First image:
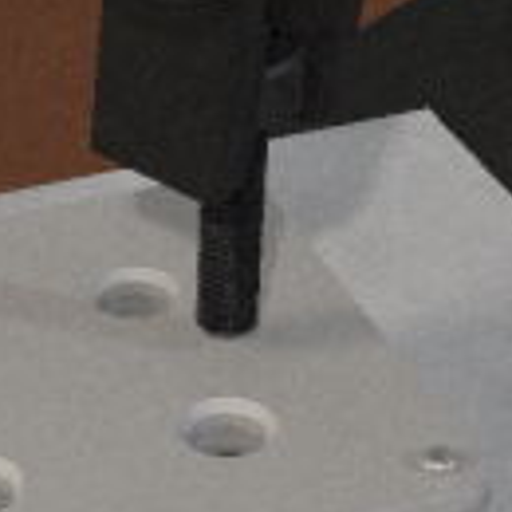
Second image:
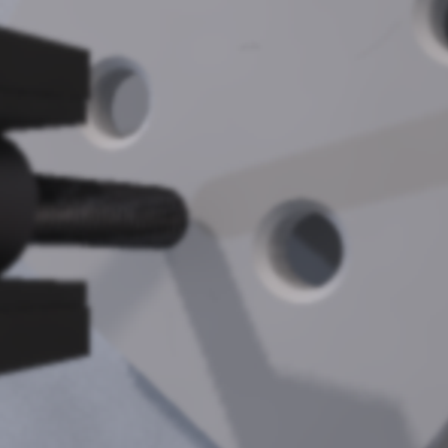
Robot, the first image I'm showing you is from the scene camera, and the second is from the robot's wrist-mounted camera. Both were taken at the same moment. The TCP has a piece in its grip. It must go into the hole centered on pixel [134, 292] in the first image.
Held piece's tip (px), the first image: (226, 320)
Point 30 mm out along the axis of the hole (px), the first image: (131, 88)
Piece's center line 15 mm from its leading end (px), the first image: (231, 221)
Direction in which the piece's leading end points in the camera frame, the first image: [0.00, 0.82, 0.57]
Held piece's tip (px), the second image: (164, 218)
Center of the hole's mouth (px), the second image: (300, 250)
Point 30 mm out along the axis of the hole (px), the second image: (171, 255)
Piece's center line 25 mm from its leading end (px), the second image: (31, 209)
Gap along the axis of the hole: 3.4 mm
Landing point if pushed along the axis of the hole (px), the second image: (177, 218)
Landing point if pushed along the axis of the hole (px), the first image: (226, 343)
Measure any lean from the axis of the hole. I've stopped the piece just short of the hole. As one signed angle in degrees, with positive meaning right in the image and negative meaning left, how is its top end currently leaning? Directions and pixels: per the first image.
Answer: 2.1°
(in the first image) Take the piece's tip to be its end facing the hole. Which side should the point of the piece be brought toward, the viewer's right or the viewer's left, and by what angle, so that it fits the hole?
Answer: The viewer's right, 2.1°
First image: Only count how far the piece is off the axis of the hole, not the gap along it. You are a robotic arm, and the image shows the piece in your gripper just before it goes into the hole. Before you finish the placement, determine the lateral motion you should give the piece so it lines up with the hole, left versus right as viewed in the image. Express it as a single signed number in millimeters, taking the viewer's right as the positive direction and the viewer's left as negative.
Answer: -11.6 mm
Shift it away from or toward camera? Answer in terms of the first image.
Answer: Away
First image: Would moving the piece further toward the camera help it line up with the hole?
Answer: No
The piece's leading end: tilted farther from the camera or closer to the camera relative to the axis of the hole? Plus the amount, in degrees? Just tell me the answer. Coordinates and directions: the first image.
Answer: Farther, 3.6 degrees
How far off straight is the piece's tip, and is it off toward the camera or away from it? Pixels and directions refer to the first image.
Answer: 3.6°, away from the camera
